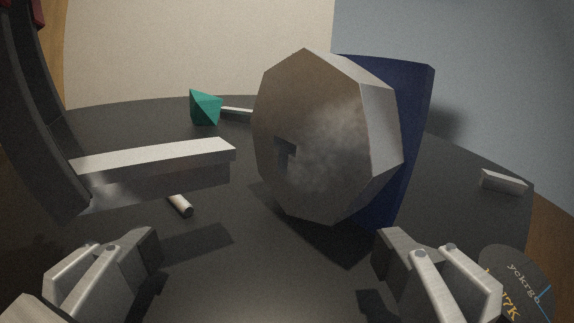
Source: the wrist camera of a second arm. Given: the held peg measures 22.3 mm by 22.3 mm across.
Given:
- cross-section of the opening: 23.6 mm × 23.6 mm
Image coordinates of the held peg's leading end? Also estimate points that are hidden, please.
(226, 161)

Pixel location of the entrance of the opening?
(283, 157)

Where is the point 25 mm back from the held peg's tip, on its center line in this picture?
(182, 169)

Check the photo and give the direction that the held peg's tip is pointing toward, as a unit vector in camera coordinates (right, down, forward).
[0.77, -0.16, 0.62]

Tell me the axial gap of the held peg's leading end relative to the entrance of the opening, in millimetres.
40

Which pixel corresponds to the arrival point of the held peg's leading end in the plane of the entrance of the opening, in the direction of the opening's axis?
(283, 150)

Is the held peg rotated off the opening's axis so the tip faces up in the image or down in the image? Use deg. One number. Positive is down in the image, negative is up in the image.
1

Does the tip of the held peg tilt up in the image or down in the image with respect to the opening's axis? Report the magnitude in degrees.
1° down

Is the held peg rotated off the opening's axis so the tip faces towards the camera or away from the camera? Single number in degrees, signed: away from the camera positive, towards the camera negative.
2

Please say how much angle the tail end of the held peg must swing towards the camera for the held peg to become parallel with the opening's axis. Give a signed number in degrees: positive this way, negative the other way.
-2

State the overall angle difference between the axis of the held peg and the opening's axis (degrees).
2
